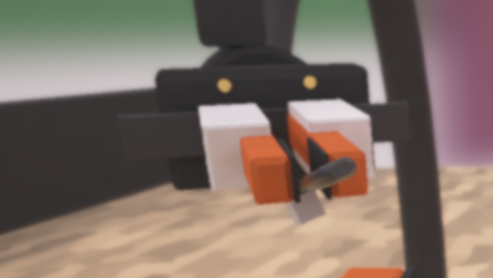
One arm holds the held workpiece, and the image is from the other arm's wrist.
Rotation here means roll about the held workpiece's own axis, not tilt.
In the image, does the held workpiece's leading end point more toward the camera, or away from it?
Toward
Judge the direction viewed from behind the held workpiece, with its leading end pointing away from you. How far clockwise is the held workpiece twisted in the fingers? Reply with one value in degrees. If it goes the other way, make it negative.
18
